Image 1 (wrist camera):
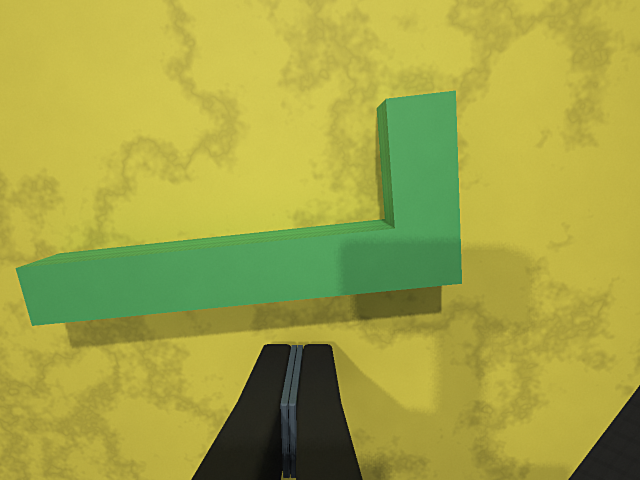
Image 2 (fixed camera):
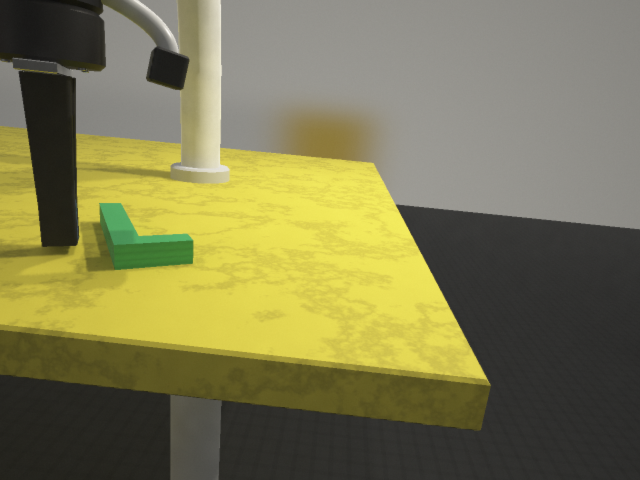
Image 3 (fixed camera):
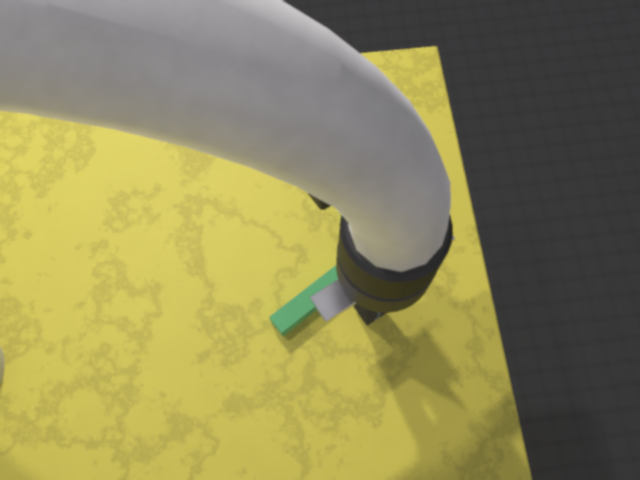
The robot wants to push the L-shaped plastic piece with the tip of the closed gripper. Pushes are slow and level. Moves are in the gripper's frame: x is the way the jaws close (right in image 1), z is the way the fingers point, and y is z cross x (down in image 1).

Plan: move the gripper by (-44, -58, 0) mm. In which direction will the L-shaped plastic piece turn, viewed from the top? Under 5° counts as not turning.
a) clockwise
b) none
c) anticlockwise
a

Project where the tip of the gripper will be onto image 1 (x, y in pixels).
(155, 208)

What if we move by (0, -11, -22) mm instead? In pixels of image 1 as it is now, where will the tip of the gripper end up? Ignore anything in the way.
(291, 381)
